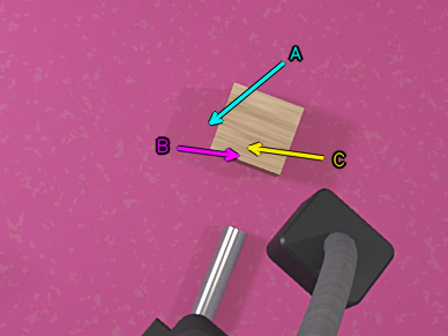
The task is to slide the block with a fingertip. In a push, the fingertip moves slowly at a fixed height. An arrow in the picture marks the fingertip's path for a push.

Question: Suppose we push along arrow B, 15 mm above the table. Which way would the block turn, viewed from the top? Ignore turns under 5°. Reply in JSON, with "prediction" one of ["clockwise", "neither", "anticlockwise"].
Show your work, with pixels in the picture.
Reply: The push goes from [178, 148] to [236, 155].
In the picture, it goes mostly right.
The center of mass is at [255, 131].
The push's line passes below the center of mass.
Pushing right, below the center of mass, turns it counterclockwise.
Answer: {"prediction": "anticlockwise"}
